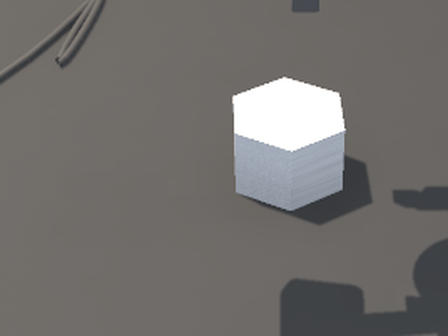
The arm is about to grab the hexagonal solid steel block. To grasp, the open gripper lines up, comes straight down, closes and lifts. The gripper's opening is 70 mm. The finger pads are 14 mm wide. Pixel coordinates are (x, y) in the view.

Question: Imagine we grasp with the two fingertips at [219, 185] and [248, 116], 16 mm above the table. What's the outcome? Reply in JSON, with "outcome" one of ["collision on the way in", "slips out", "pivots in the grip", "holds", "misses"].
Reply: {"outcome": "slips out"}
